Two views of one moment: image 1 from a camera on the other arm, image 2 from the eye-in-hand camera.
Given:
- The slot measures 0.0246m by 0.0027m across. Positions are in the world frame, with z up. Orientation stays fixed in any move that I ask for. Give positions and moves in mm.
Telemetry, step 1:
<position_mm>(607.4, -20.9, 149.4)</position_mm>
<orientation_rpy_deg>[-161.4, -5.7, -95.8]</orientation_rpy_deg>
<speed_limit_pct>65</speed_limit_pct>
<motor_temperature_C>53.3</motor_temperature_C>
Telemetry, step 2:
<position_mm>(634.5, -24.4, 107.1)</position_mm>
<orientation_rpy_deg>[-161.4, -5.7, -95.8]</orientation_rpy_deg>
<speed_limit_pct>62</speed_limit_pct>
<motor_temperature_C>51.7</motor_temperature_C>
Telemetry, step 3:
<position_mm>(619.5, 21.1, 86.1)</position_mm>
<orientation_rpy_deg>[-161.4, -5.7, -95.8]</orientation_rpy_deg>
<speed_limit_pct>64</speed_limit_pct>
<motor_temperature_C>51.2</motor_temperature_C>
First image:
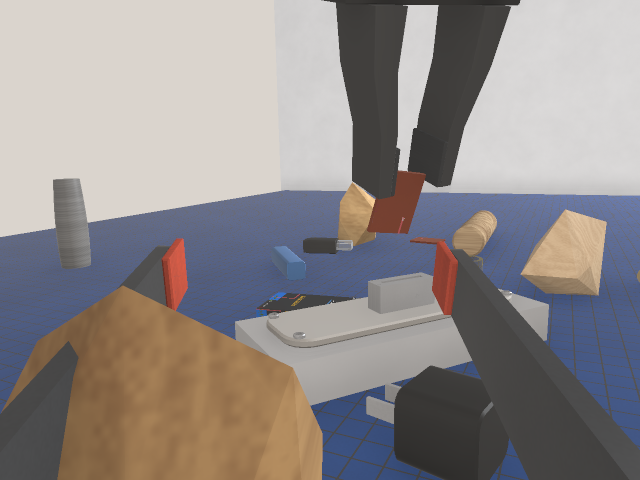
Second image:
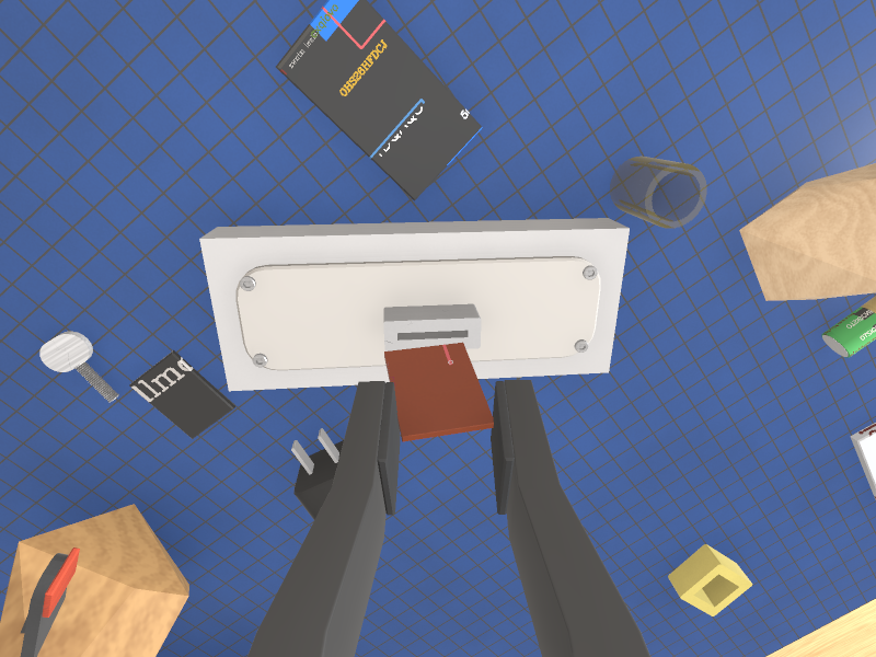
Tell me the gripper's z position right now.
86.1

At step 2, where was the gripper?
(634.5, -24.4, 107.1)
